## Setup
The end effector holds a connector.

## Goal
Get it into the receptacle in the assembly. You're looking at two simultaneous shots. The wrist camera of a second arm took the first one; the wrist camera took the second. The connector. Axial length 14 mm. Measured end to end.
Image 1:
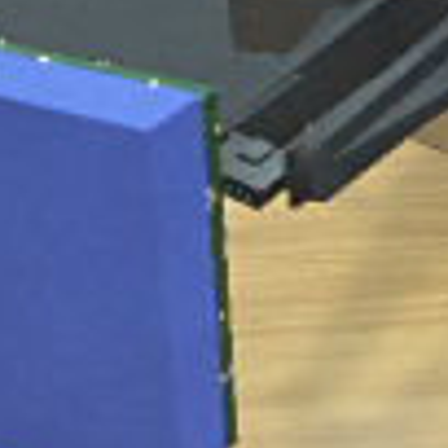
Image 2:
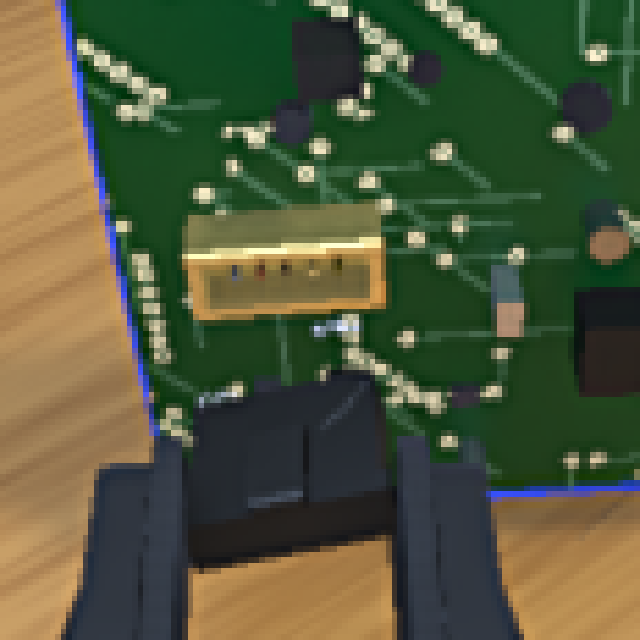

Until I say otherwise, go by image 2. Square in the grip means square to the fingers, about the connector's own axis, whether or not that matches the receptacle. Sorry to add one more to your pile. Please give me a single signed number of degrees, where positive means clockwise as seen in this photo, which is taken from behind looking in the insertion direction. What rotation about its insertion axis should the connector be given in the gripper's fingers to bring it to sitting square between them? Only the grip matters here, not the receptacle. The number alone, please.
16
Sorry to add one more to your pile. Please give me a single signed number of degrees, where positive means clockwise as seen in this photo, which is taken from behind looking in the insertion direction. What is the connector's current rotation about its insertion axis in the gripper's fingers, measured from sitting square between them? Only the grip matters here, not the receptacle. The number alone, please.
-16
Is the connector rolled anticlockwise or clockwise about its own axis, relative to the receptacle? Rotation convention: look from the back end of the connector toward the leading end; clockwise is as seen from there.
Anticlockwise
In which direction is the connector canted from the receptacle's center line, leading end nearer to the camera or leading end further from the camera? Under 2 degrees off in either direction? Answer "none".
none
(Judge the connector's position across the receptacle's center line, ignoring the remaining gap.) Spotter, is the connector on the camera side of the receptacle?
Yes
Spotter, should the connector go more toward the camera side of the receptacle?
No
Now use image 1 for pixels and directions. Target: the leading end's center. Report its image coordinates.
(227, 187)
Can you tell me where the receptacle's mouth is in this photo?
(175, 239)
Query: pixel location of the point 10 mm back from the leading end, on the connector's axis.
(253, 166)
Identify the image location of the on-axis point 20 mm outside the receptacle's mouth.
(231, 195)
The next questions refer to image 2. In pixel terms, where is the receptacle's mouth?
(286, 283)
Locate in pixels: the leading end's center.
(289, 405)
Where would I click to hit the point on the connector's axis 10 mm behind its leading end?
(289, 492)
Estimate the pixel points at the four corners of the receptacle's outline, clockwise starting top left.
(200, 268), (367, 255), (370, 299), (207, 311)
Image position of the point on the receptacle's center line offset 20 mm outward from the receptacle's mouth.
(286, 429)
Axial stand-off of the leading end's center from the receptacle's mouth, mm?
19.3 mm
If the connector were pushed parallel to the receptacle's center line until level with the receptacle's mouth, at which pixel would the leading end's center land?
(289, 266)
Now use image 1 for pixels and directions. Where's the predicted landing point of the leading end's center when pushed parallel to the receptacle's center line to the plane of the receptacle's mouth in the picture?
(173, 229)
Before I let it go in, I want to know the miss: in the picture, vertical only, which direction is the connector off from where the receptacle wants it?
Up
